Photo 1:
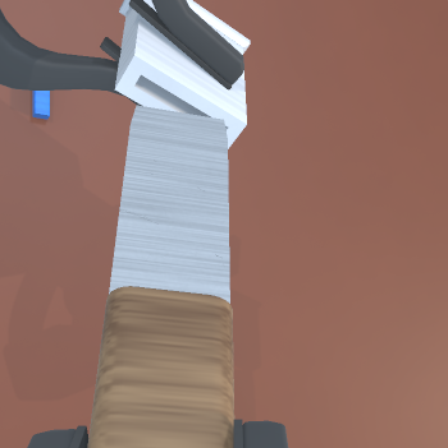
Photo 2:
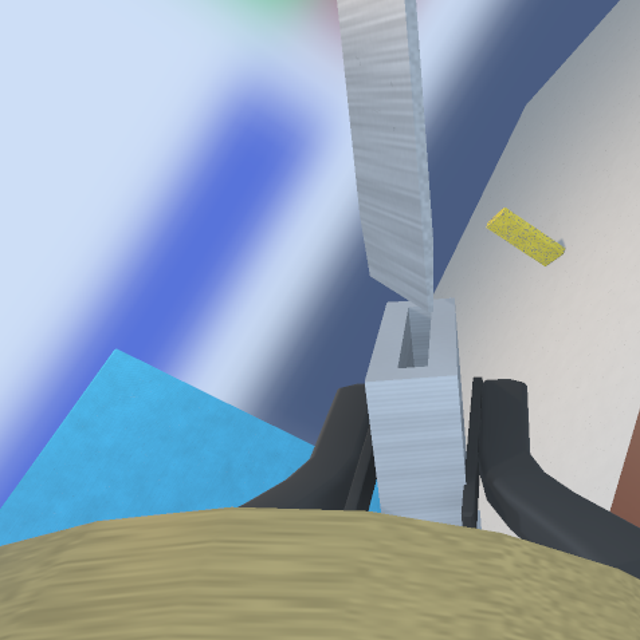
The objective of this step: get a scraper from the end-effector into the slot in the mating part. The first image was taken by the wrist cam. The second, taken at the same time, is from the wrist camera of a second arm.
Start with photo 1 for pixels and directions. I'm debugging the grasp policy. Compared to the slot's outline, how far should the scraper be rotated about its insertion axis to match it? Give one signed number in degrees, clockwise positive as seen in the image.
24°

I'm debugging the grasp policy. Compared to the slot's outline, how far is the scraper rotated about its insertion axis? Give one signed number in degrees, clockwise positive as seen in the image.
-24°

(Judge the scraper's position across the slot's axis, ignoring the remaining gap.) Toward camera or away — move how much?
2.0 mm away from the camera.

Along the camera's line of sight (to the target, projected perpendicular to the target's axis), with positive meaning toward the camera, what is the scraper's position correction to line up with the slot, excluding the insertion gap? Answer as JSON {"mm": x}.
{"mm": -2.0}

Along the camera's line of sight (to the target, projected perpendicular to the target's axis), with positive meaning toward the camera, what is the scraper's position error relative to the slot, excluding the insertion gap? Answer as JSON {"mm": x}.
{"mm": 2.0}
